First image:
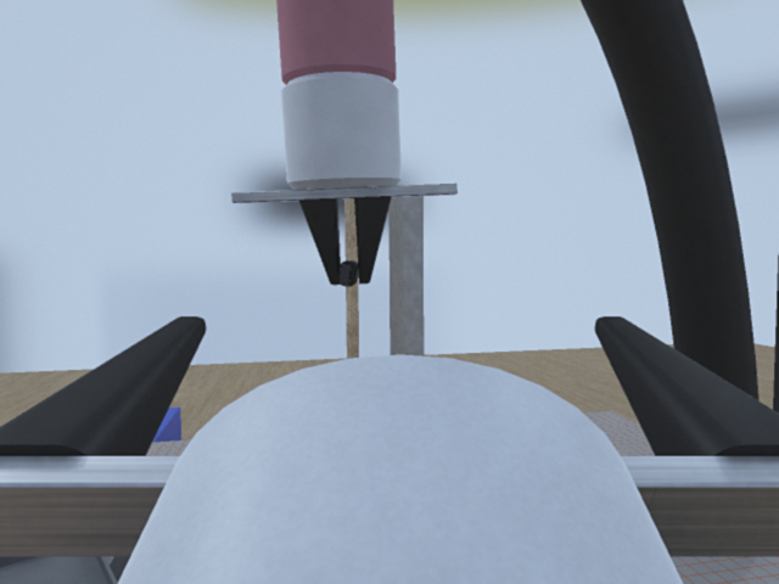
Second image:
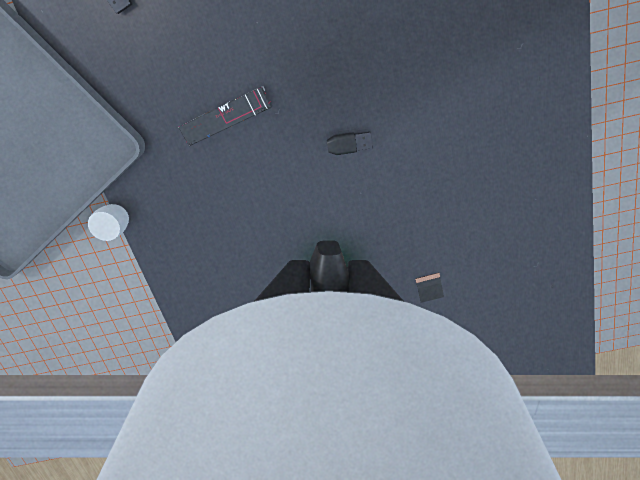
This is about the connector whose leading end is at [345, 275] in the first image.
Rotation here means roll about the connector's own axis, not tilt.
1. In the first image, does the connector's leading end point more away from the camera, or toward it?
Toward
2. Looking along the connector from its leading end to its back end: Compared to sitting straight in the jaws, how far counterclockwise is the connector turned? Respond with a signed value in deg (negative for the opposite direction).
-7.9
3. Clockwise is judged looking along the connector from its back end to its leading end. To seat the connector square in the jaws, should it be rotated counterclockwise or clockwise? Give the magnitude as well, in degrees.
7.9° clockwise
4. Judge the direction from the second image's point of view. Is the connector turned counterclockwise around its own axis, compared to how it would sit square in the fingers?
Yes
